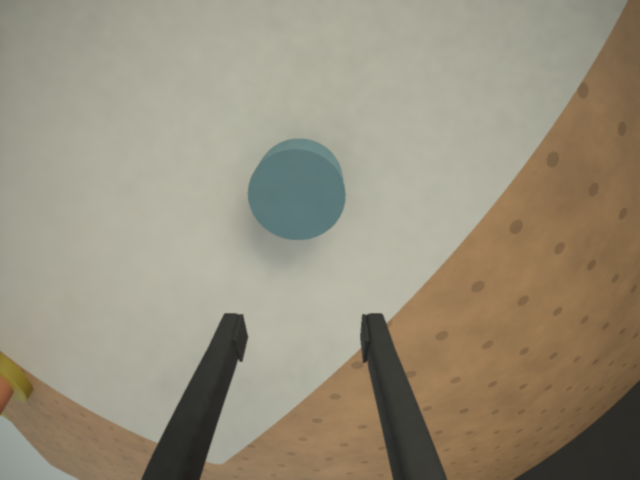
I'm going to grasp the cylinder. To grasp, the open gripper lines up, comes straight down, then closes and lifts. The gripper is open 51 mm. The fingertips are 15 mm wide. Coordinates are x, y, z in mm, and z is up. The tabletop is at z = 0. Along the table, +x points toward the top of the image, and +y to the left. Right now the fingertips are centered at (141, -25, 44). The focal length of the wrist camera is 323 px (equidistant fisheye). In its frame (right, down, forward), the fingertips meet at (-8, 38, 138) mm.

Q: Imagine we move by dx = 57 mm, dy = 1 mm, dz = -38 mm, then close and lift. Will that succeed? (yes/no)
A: yes
